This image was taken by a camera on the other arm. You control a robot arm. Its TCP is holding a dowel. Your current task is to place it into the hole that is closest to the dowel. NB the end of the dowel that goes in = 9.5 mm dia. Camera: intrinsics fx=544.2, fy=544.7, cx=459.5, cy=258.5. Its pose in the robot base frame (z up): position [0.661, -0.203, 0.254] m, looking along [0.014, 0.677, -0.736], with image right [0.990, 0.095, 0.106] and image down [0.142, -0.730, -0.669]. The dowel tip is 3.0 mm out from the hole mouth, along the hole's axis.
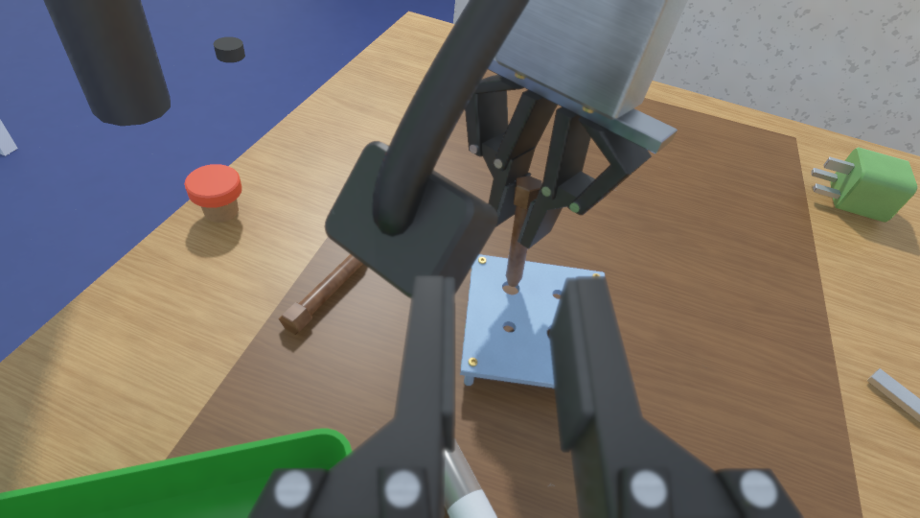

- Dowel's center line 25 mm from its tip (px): [518, 248]
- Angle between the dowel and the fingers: 8°
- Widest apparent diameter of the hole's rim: 18 px
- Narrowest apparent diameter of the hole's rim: 14 px

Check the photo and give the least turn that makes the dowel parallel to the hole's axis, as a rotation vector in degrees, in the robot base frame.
[8, 3, 0]
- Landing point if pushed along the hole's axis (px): [511, 286]

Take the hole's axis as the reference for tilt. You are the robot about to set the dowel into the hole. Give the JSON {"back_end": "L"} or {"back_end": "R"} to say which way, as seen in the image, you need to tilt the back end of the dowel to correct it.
{"back_end": "R"}

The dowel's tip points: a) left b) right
b
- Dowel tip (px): [512, 283]
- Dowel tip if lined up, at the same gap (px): [511, 284]

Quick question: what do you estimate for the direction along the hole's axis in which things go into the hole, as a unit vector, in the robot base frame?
[0.00, 0.00, -1.00]

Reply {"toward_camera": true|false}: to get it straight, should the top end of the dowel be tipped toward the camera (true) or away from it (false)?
{"toward_camera": true}

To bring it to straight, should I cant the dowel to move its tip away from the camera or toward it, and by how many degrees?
Tip away from the camera, 7°

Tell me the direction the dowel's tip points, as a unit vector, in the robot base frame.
[0.06, -0.14, -0.99]

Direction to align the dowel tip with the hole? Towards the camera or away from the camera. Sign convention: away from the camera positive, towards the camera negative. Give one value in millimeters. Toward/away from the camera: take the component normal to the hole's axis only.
-0.8
